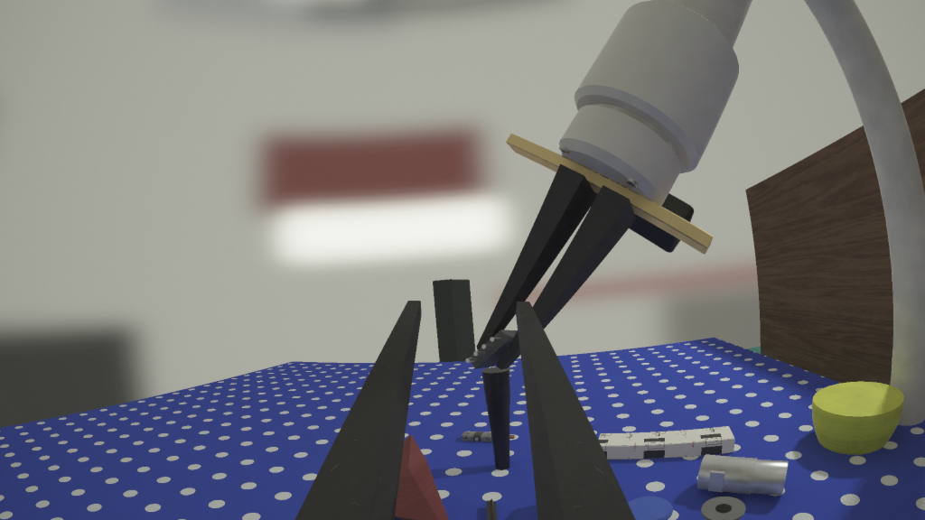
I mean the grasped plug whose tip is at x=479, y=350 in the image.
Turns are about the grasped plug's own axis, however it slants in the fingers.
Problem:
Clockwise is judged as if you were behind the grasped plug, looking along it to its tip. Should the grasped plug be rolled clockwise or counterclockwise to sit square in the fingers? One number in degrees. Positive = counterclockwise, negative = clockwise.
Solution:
-15
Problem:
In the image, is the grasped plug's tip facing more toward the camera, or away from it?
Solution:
Toward
